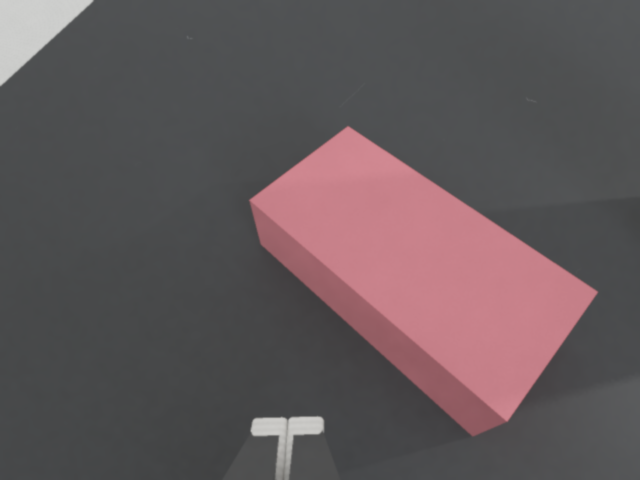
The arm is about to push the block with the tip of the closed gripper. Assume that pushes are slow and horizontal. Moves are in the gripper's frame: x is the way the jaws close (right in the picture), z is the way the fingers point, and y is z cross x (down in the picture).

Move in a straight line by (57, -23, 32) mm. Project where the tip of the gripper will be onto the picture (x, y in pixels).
(462, 305)

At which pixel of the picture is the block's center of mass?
(403, 264)

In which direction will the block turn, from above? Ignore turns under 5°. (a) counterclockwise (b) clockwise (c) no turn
a

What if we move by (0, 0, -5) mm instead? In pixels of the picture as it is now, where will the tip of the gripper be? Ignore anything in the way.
(288, 456)

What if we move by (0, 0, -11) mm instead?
(287, 478)

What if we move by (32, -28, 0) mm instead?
(408, 357)
